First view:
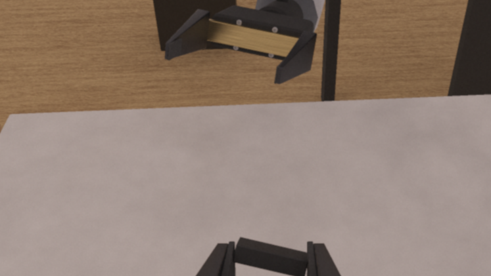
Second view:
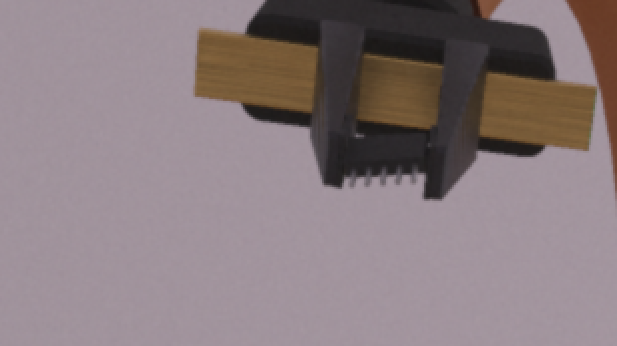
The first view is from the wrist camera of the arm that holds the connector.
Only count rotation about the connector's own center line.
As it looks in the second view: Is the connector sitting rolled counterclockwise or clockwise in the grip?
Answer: counterclockwise
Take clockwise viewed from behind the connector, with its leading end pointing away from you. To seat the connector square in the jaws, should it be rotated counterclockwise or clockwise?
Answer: counterclockwise
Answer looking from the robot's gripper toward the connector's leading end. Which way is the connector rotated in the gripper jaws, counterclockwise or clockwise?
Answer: clockwise
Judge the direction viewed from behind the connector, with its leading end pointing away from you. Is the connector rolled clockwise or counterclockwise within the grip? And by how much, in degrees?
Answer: 12.9° clockwise
